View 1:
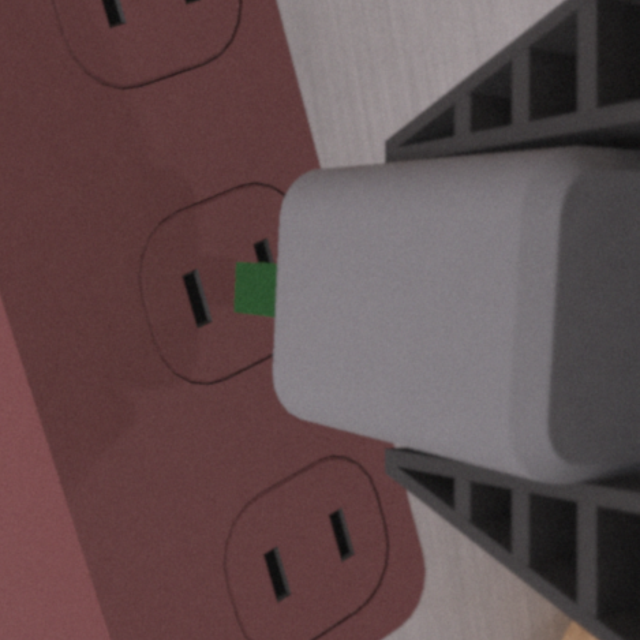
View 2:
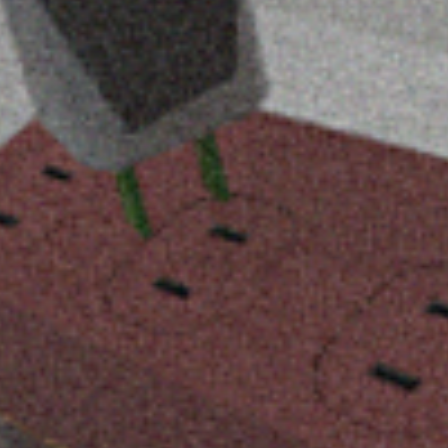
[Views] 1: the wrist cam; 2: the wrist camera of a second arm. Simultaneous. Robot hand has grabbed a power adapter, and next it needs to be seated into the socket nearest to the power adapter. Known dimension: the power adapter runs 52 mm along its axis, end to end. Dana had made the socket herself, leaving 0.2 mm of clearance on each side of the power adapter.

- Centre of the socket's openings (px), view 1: [232, 282]
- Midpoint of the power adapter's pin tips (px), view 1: [281, 287]
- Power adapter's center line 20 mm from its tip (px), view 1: [393, 296]
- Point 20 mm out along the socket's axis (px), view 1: [347, 280]
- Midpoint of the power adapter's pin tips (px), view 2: [179, 213]
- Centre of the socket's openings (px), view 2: [200, 260]
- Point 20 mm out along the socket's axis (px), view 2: [159, 155]
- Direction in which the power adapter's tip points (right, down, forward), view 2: [0.20, 0.85, 0.50]
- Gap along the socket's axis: 9 mm
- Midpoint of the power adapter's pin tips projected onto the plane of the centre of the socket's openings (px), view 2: [197, 258]
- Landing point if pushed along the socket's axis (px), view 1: [233, 287]
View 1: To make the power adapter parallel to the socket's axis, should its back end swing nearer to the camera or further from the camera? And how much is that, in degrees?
Further, 7°
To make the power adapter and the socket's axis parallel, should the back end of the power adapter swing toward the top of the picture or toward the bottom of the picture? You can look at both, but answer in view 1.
Up
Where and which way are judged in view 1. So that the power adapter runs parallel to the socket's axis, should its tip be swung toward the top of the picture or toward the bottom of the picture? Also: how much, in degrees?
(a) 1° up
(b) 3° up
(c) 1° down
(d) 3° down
d
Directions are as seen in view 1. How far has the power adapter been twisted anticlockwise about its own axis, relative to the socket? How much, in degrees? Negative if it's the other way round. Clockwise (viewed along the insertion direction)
-20
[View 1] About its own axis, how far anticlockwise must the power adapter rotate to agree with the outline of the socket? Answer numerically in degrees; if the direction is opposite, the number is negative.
+20
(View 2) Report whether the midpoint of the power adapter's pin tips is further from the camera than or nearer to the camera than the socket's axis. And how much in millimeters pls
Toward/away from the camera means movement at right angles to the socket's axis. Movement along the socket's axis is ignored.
Further, 1 mm
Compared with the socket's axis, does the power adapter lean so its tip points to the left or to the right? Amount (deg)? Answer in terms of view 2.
Left, 6°
